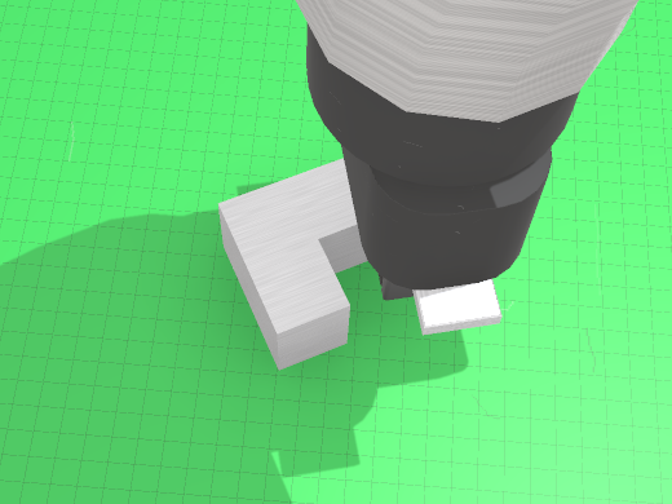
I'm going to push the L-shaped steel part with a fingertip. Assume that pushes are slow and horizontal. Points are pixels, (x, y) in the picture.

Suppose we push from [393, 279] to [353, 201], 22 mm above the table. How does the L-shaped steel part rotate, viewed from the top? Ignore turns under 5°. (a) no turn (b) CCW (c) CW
b
